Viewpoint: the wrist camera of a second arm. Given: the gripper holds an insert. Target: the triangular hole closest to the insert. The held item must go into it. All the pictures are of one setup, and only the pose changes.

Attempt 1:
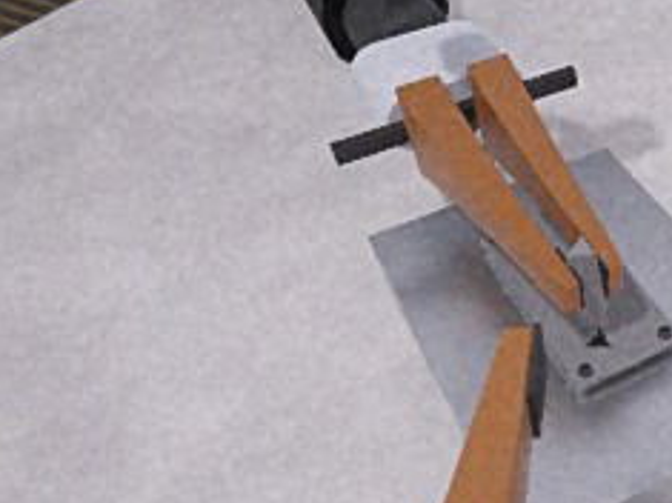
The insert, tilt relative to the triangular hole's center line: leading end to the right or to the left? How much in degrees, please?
4 degrees right
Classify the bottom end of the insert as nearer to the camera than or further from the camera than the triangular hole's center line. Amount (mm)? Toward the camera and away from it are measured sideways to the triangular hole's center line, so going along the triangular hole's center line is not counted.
3.6 mm further
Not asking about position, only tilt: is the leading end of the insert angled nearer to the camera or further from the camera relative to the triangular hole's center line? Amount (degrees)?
1 degree further

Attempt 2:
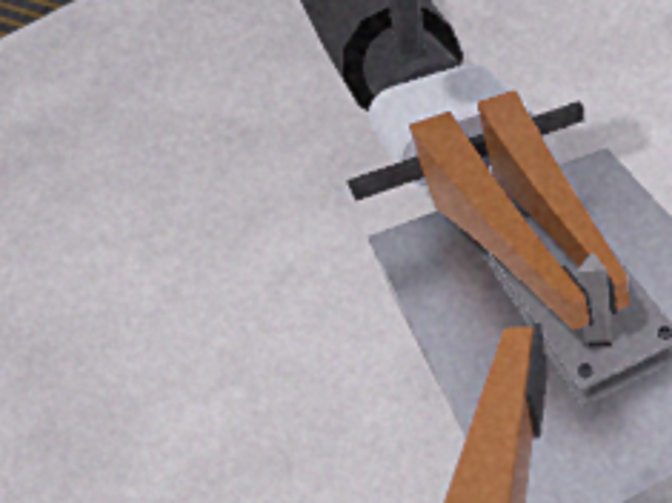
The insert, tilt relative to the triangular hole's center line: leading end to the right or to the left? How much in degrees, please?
0 degrees
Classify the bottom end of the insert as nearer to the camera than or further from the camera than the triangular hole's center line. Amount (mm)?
0.1 mm further
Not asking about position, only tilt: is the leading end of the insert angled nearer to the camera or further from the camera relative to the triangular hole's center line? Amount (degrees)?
0 degrees
